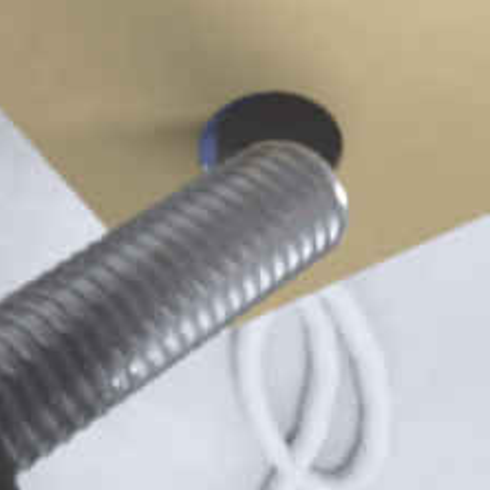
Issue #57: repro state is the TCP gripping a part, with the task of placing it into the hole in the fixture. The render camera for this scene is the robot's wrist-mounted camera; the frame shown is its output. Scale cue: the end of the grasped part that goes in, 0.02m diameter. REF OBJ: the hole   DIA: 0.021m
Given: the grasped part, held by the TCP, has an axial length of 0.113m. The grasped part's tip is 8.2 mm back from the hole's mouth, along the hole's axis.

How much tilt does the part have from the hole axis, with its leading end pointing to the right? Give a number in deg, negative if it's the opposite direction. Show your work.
Leading end at (289, 198)
50 mm back along its center line: (64, 348)
If it were straight, that would be at (300, 425)
The difference has a component of 236.0 px to the left
At about 8.54 px/mm, that's 236.0 / 8.54 = 27.6 mm
Its back end leans asin(27.6 / 50) = 34° that way, so its leading end points to the right
So: 34
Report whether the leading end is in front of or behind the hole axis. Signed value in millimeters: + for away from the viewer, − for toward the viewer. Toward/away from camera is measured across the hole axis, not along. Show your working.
Leading end at (289, 198), hole at (268, 151)
Gap along the axis ≈ 8.2 mm
Pushed straight in, it lands at (288, 170)
Its miss has a component of 20.2 px away from the viewer
Scale that way ≈ 5.53 px/mm
Offset = 20.2 / 5.53 = 3.7 mm
So: 3.7
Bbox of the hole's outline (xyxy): [197, 90, 343, 207]
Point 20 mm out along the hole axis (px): (270, 221)
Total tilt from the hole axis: 34°
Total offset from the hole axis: 4.6 mm
